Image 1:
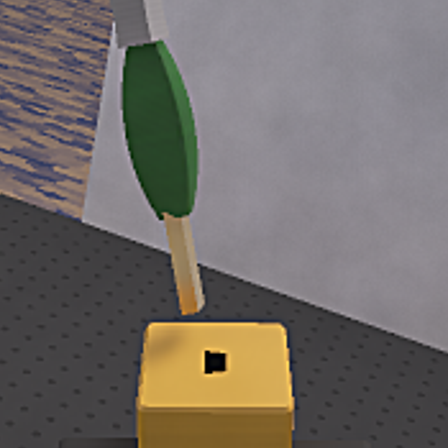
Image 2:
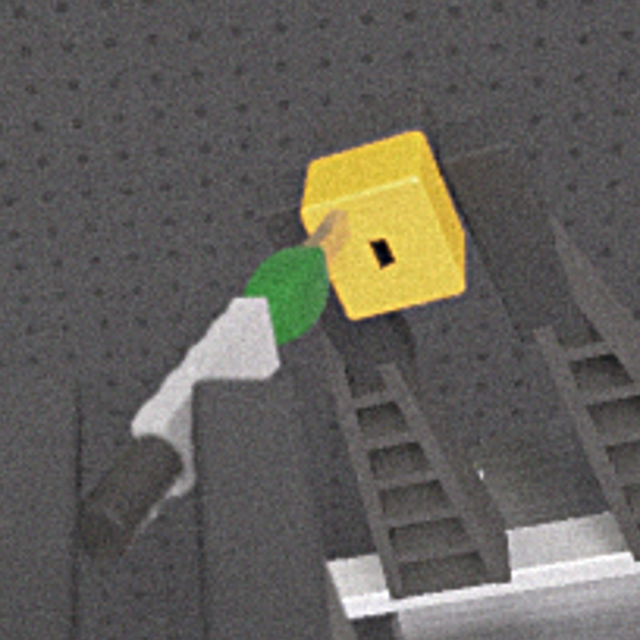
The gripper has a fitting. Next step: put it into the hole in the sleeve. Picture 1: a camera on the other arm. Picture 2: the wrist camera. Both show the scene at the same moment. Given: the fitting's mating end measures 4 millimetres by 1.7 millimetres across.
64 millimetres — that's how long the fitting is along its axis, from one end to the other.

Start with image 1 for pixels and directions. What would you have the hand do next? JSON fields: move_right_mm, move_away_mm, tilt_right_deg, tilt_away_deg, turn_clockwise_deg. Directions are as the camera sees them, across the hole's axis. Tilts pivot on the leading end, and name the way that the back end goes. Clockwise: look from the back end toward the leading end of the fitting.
{"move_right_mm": 2.2, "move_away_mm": -7.0, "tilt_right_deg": 10, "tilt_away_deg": -13, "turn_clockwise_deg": -10}
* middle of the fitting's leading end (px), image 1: (193, 308)
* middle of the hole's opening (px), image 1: (215, 362)
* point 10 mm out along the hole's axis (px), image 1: (215, 273)
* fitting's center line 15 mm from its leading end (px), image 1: (168, 169)
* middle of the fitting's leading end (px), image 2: (342, 223)
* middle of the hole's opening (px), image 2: (382, 252)
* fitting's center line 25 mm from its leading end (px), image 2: (267, 319)
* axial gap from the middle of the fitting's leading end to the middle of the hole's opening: 2 mm
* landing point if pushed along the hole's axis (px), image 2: (343, 211)
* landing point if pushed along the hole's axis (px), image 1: (193, 328)
